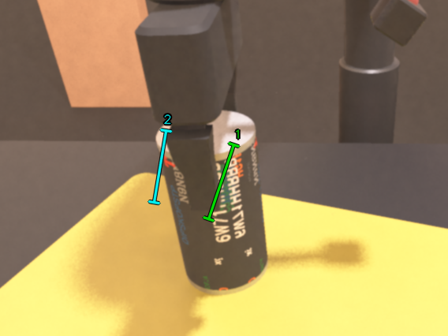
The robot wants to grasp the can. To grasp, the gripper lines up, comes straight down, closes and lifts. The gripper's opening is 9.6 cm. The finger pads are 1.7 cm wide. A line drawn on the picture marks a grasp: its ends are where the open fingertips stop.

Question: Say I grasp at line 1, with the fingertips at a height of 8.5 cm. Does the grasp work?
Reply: Yes.
